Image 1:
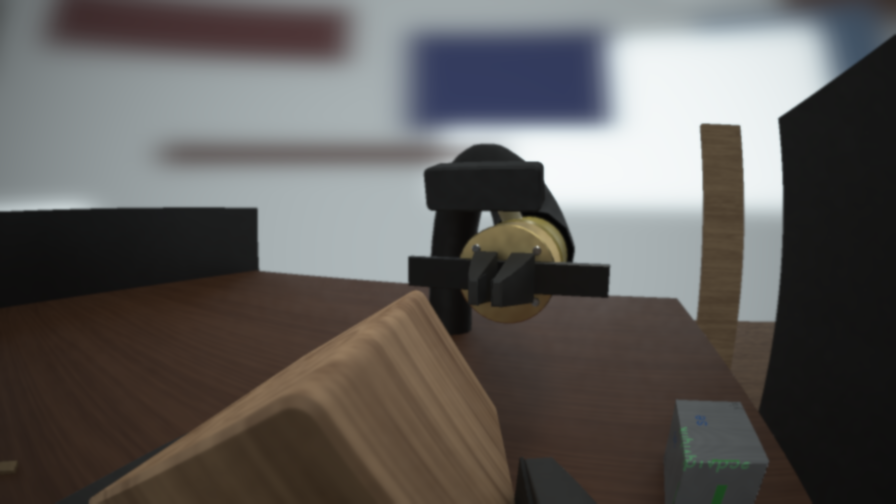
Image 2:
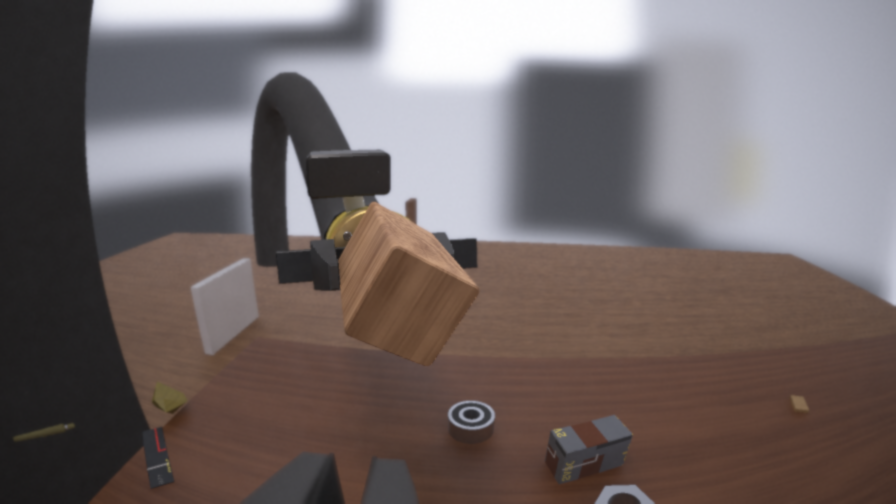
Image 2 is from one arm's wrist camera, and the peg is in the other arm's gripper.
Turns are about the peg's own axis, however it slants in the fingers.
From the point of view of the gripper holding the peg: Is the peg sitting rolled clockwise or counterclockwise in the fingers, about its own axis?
Counterclockwise
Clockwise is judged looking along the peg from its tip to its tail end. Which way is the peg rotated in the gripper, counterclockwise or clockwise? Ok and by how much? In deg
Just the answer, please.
Clockwise, 31°
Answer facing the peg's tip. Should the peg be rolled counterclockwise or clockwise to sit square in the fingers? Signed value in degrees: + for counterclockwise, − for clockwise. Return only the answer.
31
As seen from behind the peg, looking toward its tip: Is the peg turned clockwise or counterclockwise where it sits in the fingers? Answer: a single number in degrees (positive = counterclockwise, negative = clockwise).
31
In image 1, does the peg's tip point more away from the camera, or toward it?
Away
